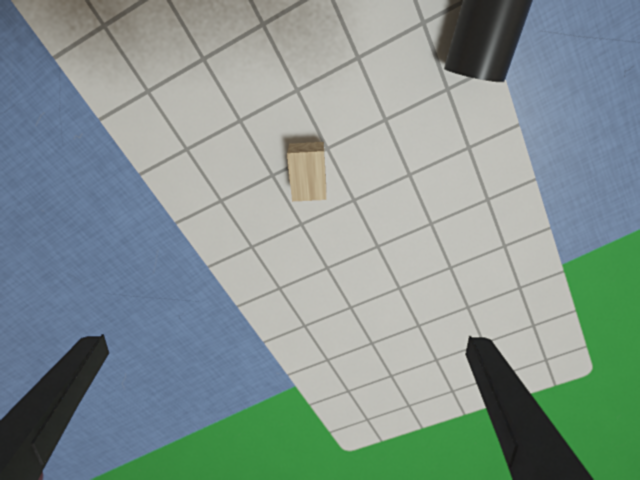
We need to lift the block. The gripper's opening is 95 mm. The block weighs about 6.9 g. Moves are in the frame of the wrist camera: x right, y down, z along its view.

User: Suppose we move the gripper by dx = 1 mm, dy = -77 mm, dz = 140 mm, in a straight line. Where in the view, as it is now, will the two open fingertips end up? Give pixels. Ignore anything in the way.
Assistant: (223, 154) and (390, 154)

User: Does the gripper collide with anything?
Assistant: No.

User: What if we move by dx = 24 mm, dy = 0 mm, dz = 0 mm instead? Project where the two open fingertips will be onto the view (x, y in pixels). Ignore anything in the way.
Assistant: (196, 343) and (556, 344)

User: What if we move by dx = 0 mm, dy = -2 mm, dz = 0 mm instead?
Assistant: (107, 335) and (466, 337)
